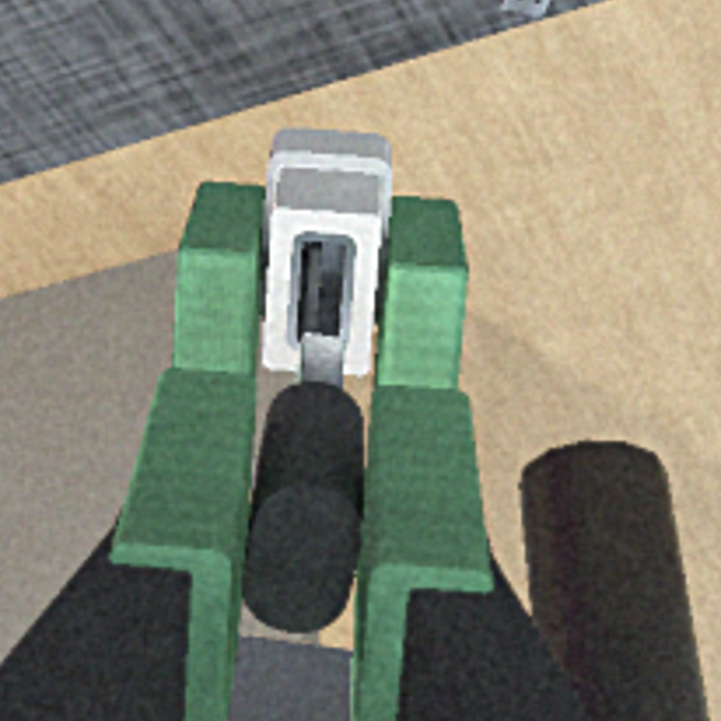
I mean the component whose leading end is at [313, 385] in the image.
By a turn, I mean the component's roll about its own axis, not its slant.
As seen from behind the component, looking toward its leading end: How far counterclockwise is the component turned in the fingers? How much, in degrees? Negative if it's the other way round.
-7
